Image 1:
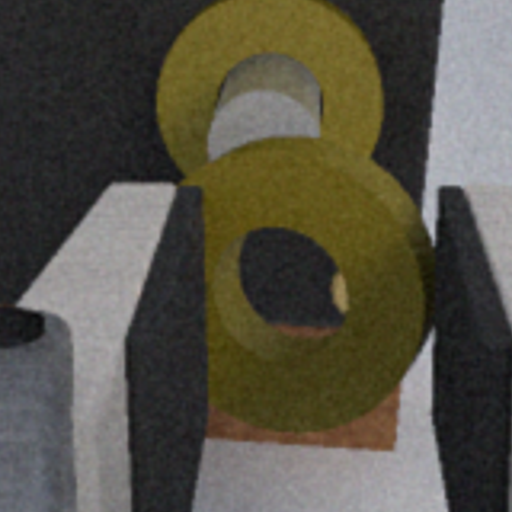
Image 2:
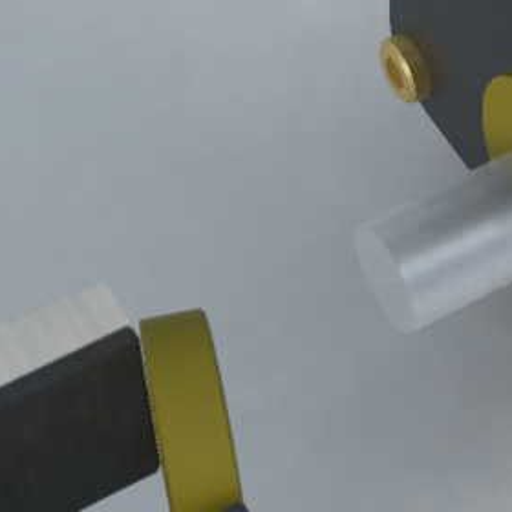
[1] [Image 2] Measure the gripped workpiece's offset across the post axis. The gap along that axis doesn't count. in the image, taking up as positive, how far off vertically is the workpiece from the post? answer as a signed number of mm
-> -6.2 mm
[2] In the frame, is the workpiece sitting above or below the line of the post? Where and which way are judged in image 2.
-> Below
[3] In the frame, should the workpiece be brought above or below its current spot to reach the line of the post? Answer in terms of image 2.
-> Above
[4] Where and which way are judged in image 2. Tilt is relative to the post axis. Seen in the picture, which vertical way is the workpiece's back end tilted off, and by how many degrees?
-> Up, 15.2°
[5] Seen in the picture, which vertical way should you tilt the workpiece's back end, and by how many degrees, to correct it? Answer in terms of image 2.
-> Down, 15.2°
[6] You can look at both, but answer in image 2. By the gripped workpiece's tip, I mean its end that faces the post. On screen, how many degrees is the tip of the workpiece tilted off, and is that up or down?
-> 15.2°, down
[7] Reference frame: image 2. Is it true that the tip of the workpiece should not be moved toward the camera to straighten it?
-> Yes
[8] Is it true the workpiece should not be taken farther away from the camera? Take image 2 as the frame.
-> Yes
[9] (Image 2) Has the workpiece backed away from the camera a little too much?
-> Yes
